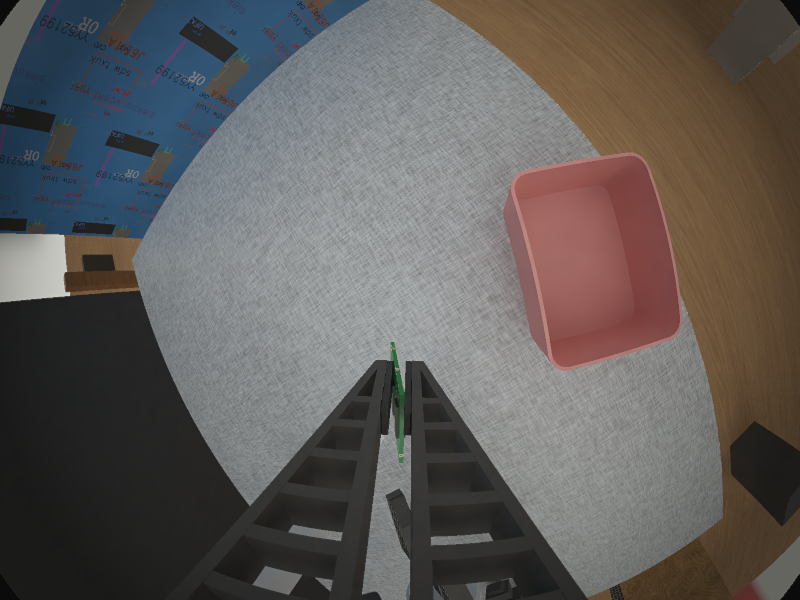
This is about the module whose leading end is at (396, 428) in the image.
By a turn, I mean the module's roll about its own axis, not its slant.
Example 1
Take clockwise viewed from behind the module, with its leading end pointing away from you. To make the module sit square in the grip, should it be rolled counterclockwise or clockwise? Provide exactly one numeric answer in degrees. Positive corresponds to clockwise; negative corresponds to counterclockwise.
+7.2
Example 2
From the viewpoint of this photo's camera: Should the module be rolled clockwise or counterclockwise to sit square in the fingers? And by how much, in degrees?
7.2° clockwise
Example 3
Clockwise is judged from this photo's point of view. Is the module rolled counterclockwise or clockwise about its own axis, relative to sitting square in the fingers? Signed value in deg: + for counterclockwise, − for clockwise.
+7.2
